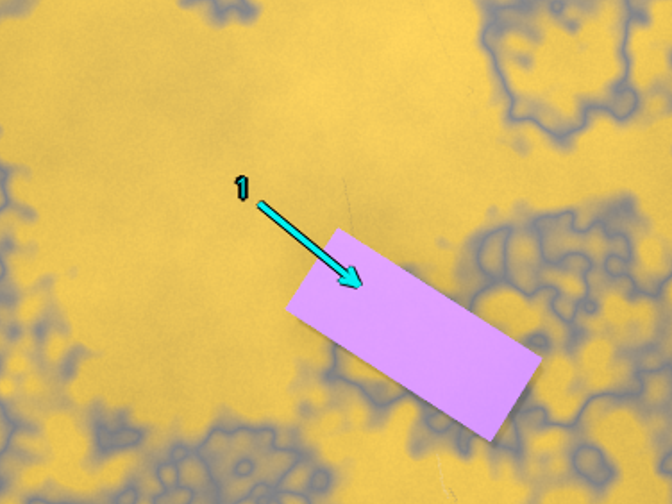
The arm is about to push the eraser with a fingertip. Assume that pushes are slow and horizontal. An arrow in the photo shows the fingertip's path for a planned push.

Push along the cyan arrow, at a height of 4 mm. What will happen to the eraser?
It slides along with almost no turn.
